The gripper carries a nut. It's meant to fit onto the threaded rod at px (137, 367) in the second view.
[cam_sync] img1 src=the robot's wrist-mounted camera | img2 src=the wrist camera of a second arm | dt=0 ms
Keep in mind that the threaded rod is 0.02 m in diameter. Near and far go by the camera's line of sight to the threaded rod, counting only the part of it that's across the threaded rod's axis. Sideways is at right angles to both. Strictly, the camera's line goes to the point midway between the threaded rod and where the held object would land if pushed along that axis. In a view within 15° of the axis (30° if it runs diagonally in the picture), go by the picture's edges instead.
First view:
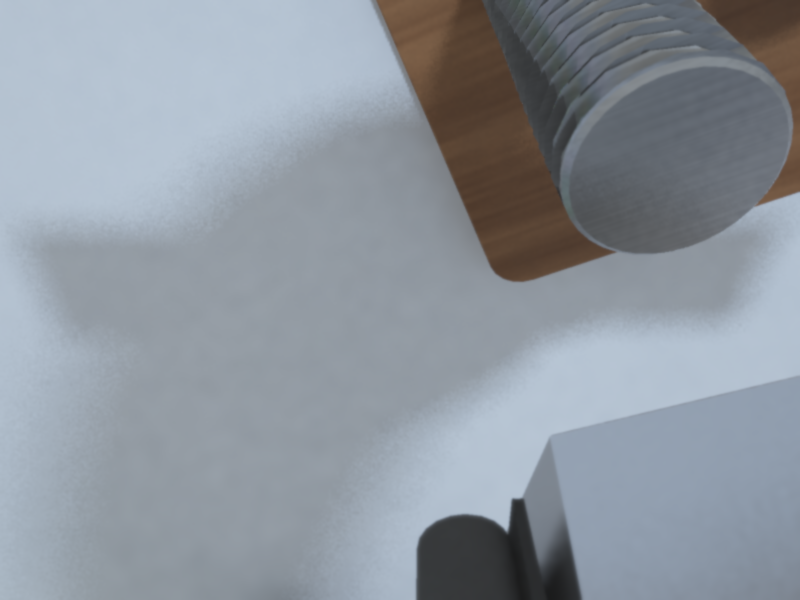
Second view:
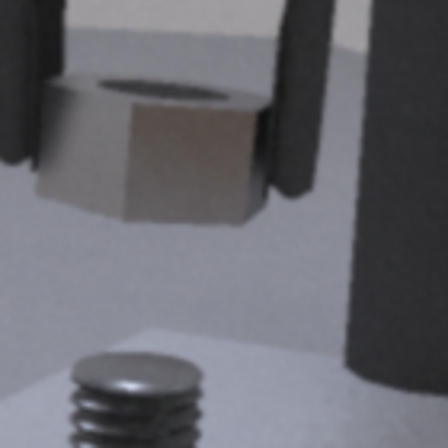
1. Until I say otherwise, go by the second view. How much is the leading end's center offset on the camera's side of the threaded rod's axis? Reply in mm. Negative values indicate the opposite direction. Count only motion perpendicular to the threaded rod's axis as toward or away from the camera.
-20

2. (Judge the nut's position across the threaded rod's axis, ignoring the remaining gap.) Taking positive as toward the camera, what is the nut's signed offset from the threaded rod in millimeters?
-20 mm

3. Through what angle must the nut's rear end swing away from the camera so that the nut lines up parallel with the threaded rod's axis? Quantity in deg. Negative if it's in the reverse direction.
+1
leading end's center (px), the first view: [707, 516]
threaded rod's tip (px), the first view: [676, 170]
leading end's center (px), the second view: [154, 202]
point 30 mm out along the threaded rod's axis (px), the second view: [146, 161]
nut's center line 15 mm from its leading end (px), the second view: [162, 103]
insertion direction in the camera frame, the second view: [-0.07, 0.95, 0.30]
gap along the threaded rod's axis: 21 mm
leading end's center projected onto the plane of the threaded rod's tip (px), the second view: [148, 334]
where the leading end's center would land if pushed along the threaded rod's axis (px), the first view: [632, 334]
